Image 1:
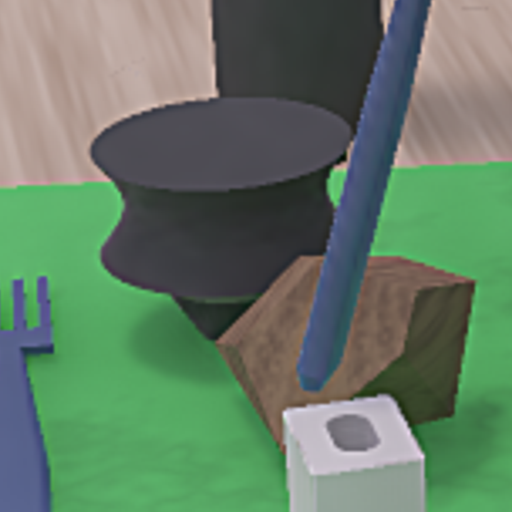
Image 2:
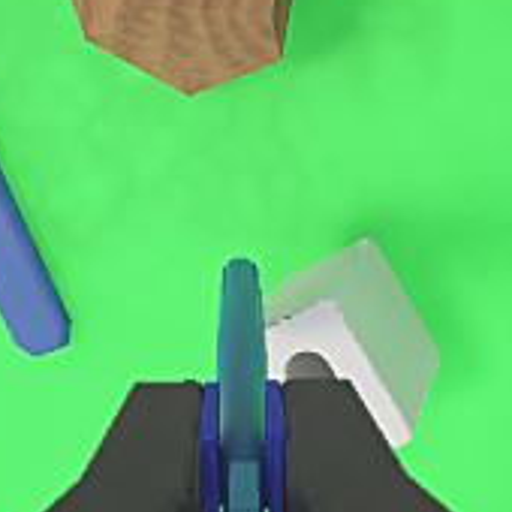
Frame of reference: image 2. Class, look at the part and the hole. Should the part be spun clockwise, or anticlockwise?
anticlockwise
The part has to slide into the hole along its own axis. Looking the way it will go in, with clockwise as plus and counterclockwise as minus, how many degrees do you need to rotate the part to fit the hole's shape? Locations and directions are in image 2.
-30°
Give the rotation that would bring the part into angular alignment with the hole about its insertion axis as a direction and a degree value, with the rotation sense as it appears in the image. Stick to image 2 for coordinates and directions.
anticlockwise 30 deg
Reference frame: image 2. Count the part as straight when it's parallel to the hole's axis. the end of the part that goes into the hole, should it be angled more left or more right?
right
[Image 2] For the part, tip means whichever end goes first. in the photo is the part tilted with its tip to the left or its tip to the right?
left
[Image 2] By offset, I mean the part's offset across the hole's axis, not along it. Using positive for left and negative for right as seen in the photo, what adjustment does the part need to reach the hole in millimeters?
-12.9 mm
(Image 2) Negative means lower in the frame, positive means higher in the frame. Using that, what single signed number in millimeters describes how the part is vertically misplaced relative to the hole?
+16.1 mm
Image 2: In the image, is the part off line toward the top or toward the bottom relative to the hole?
Toward the top
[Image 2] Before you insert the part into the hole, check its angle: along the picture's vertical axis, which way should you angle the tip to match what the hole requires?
Up
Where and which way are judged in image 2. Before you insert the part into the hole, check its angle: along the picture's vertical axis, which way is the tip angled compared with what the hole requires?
Down
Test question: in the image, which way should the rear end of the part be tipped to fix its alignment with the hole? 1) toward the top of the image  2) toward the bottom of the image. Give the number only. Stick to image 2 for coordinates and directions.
2
